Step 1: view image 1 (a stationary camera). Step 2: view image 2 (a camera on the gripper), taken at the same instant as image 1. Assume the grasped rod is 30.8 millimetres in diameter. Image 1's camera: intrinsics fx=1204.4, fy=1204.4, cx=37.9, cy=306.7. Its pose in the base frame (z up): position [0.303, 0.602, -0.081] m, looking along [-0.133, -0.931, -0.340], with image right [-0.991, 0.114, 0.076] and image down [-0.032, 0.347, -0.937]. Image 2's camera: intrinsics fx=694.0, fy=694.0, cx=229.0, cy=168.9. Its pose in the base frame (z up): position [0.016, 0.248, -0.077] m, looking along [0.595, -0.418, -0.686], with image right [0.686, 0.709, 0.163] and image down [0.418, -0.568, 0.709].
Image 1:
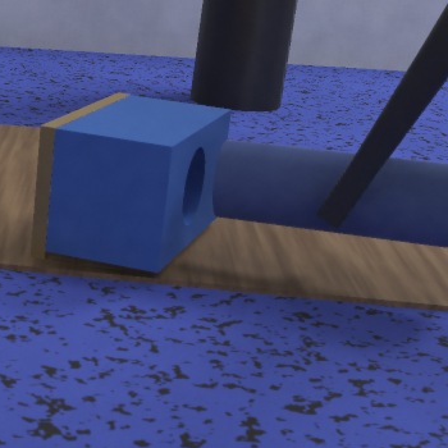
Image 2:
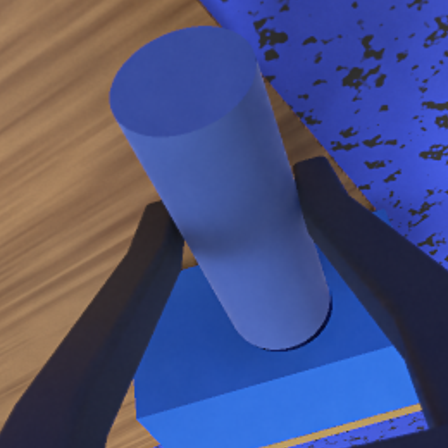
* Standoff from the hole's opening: 11 mm
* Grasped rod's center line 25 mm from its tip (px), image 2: (260, 259)
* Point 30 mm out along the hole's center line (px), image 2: (261, 253)
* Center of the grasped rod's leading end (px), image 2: (278, 301)
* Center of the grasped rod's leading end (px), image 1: (222, 178)
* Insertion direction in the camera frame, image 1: [-0.93, -0.19, 0.33]
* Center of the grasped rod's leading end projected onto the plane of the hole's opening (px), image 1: (195, 174)
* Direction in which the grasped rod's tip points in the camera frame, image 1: [-0.93, -0.16, 0.34]
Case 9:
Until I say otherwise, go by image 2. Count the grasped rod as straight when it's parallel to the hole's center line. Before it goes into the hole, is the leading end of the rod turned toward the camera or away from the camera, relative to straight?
away
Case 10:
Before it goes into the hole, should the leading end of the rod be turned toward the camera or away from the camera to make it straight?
toward
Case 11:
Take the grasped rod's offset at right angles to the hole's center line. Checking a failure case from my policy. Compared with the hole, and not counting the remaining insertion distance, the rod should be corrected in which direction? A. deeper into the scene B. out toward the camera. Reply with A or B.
A
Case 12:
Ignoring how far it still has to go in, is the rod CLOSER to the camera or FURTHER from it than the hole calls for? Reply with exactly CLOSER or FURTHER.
CLOSER
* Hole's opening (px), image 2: (283, 305)
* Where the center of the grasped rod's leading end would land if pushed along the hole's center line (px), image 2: (286, 319)
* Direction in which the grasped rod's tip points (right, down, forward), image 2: [0.26, 0.61, 0.75]
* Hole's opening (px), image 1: (194, 186)
